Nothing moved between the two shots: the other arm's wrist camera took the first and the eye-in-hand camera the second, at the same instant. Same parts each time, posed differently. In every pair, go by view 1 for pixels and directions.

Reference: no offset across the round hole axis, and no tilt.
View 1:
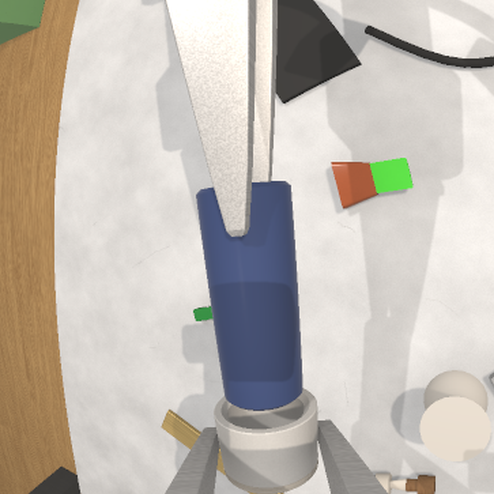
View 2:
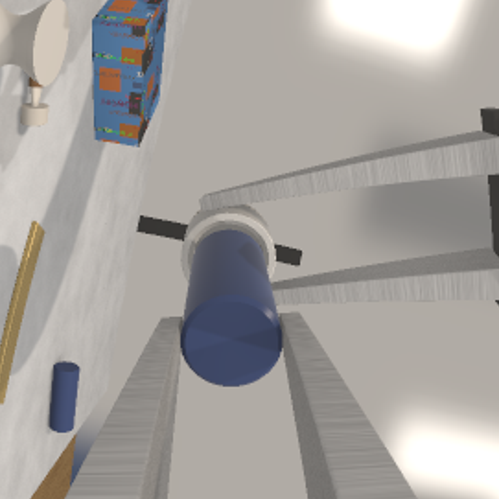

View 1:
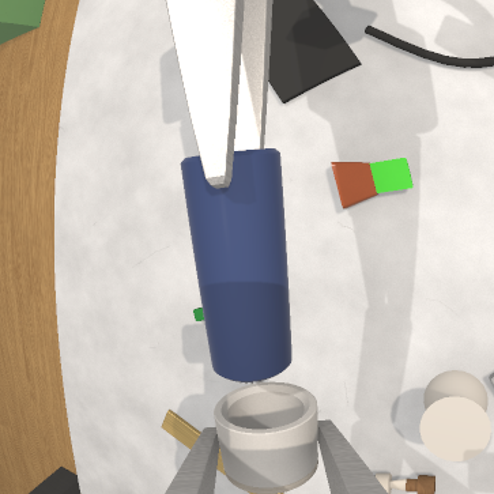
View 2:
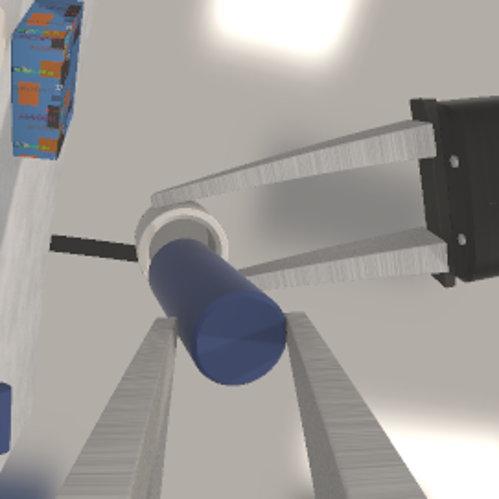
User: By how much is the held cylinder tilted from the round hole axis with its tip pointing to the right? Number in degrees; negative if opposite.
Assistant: 0
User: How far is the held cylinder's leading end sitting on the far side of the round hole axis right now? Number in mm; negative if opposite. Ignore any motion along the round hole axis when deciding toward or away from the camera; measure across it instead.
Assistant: 3.1
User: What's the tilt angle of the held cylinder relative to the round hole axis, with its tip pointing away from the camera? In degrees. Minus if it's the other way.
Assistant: 6
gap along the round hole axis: 15.8 mm

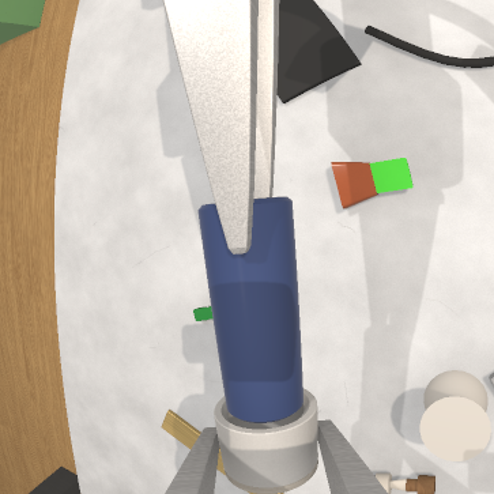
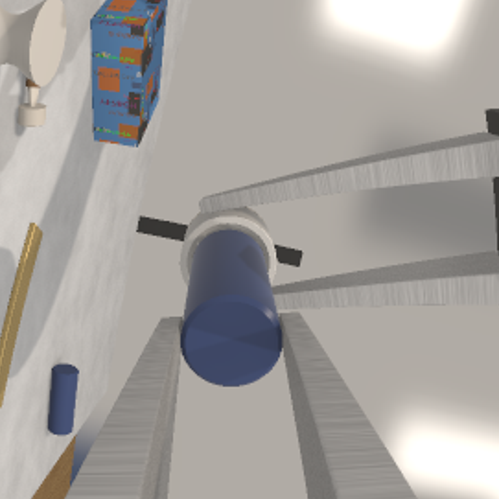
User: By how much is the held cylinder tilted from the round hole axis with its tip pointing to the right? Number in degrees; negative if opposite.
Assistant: 0
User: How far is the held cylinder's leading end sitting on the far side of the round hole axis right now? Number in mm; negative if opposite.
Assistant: 0.0
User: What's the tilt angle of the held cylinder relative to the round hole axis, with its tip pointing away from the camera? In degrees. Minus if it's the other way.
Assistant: 0
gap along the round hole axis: 0.2 mm

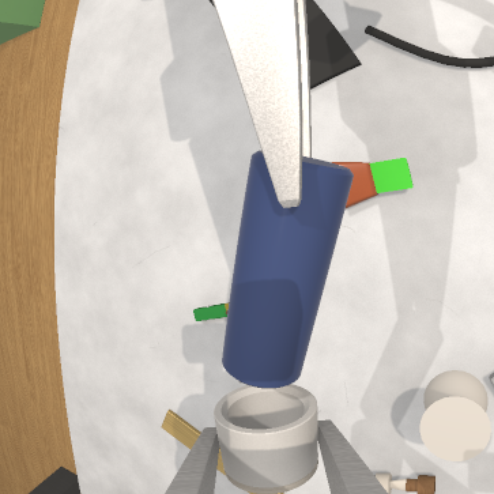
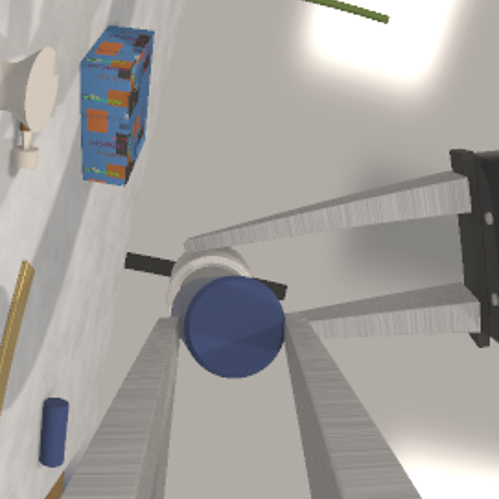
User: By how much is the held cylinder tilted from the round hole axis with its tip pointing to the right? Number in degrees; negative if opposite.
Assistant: -14
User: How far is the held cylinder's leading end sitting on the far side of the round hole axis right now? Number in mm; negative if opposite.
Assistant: 2.3
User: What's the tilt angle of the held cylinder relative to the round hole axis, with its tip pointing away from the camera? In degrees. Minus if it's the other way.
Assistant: 11
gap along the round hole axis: 14.4 mm

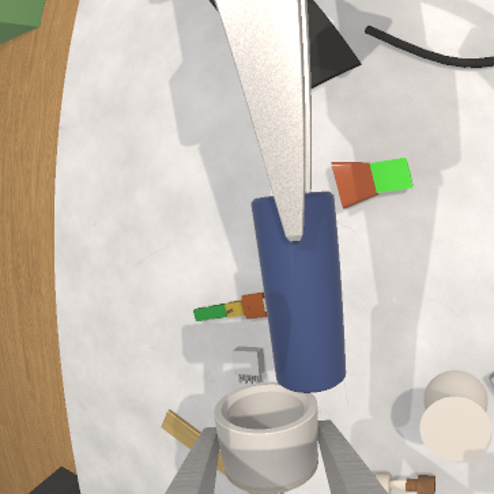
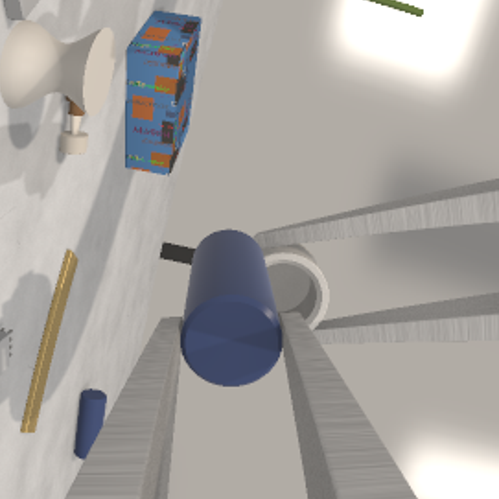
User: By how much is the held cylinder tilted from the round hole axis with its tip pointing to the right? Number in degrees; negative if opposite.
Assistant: 3
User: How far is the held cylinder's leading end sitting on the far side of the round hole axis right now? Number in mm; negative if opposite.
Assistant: 18.7
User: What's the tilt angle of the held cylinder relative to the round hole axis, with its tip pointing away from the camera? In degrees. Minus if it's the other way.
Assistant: 1
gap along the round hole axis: 0.8 mm
